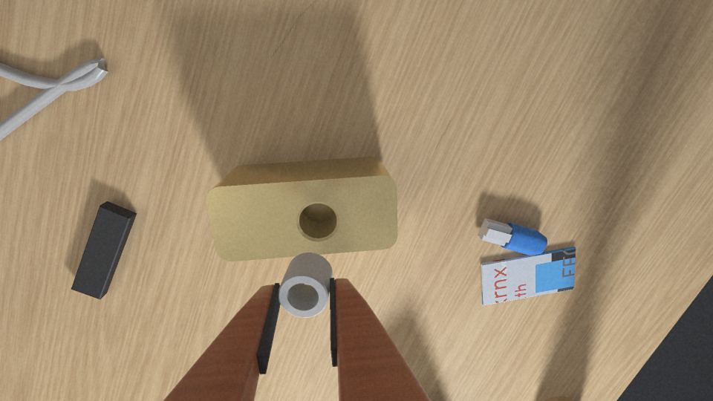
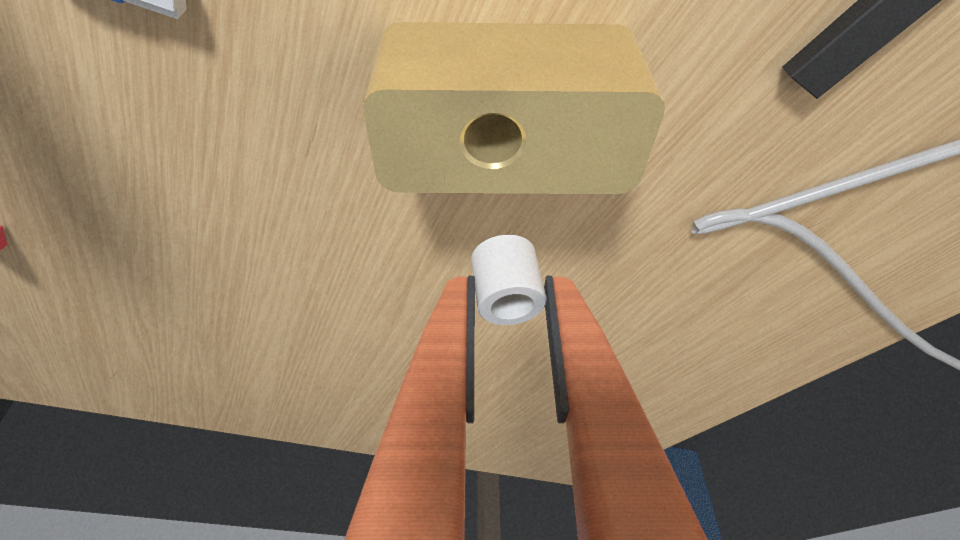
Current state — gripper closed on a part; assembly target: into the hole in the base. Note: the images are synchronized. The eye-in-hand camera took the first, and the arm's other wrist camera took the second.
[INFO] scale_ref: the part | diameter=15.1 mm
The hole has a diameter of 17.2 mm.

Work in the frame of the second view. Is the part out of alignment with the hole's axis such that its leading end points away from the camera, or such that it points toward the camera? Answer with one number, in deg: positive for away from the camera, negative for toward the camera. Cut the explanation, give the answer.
-1
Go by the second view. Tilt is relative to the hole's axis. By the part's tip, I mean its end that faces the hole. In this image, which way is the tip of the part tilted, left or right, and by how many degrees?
Left, 6 degrees
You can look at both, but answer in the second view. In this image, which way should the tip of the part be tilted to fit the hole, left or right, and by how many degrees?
Right, 6 degrees
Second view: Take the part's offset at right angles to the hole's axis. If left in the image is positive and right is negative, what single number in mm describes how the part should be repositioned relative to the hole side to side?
+1.6 mm
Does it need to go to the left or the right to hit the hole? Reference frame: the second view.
left
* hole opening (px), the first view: (318, 222)
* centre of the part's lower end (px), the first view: (310, 272)
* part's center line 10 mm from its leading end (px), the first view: (305, 289)
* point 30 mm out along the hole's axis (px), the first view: (316, 252)
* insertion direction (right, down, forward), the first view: [-0.07, -0.32, 0.95]
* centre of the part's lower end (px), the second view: (503, 257)
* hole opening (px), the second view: (492, 142)
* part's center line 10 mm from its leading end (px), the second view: (509, 291)
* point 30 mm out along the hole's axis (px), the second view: (495, 213)
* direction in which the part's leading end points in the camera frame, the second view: [-0.11, -0.77, 0.63]
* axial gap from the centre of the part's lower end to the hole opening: 44.8 mm
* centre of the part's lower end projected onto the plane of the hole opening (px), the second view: (498, 142)
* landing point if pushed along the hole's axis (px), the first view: (314, 222)
